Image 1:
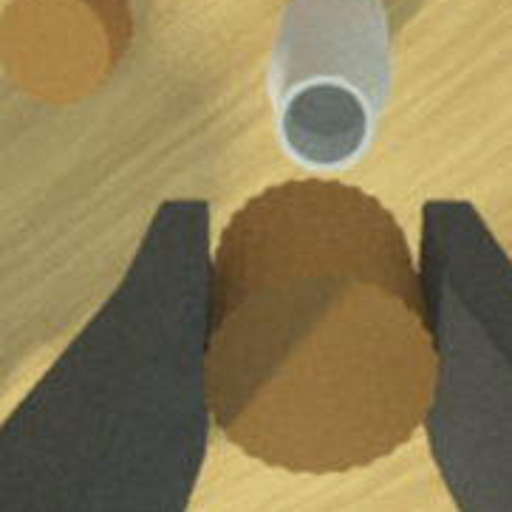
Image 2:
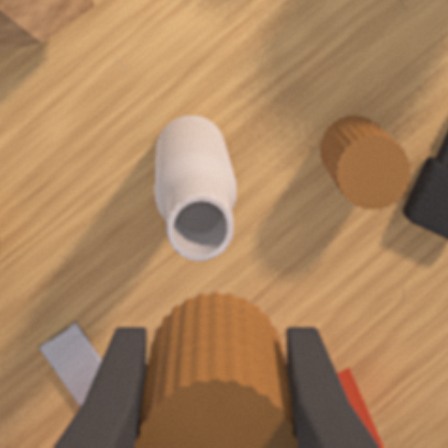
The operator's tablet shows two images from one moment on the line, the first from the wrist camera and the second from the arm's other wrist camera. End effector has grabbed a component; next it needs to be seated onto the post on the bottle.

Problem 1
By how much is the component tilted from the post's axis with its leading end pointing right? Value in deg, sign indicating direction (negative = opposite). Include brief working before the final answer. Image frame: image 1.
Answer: Leading end at (311, 269)
20 mm back along its center line: (318, 355)
If it were straight, that would be at (304, 354)
The difference has a component of 14.0 px right
At about 9.37 px/mm, that's 14.0 / 9.37 = 1.5 mm
Its back end leans asin(1.5 / 20) = 4° that way, so its leading end points left
Answer: -4
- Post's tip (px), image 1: (324, 124)
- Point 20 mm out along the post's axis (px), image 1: (321, 167)
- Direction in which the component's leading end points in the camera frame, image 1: [0.00, -0.50, 0.86]
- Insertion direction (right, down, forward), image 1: [0.07, -0.50, 0.86]
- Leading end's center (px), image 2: (216, 359)
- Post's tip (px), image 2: (200, 228)
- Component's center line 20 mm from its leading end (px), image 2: (216, 437)
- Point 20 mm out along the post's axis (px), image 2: (205, 264)
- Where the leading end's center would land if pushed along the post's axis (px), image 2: (200, 230)
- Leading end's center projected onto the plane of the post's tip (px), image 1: (324, 121)
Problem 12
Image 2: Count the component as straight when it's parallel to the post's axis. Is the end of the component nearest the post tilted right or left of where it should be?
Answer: right
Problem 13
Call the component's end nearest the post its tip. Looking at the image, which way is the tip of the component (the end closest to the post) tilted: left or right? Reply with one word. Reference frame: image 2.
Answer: right
